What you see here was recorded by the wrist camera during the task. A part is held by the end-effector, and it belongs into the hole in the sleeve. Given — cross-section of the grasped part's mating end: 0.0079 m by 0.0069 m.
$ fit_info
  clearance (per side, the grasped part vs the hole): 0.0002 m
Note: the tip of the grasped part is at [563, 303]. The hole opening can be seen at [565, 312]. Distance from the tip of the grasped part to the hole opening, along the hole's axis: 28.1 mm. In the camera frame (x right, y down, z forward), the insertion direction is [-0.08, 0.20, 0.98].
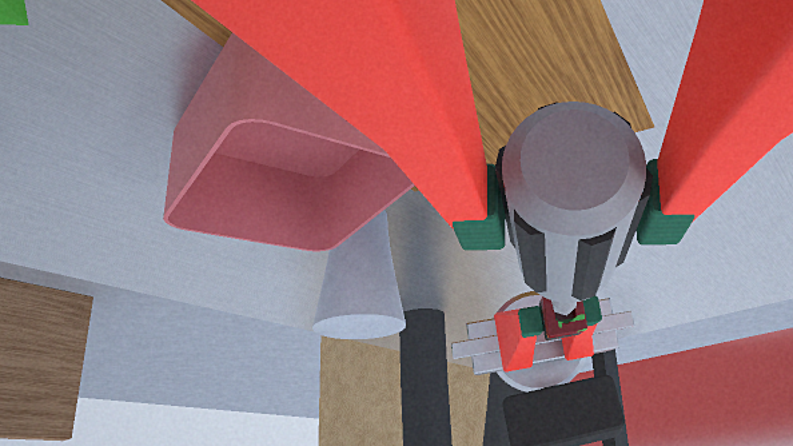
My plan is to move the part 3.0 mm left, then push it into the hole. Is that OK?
No. That move goes the wrong way. Tilt the part's tail end 4 deg right and 5 deg toward the bottom of the picture, pivoting on its tip. Shift the part 3.0 mm right. Then slide it straight in.
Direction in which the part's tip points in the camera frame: [-0.01, 0.28, 0.96]
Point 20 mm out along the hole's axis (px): [570, 305]
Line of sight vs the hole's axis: 8 deg
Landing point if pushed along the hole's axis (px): [556, 312]
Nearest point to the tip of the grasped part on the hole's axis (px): [573, 302]
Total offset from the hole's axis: 3.0 mm
